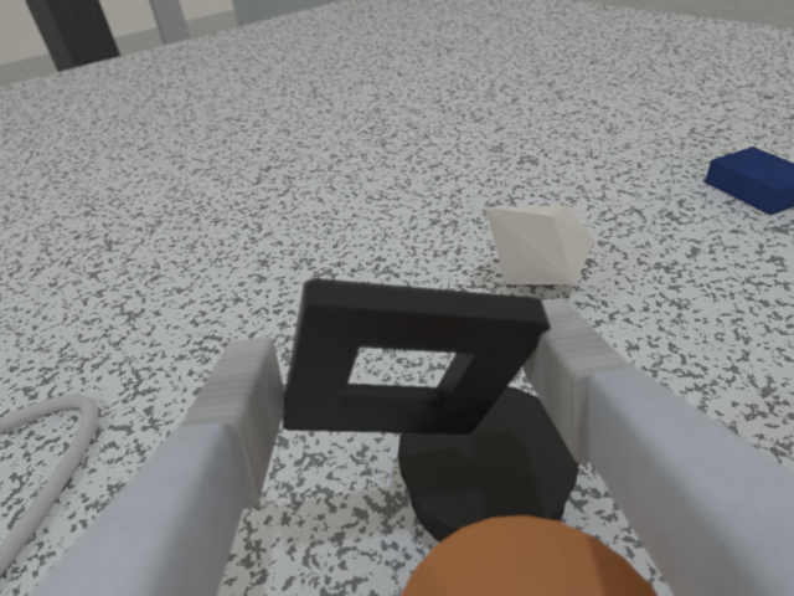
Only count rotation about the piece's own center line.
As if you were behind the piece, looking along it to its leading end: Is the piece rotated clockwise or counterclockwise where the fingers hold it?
clockwise
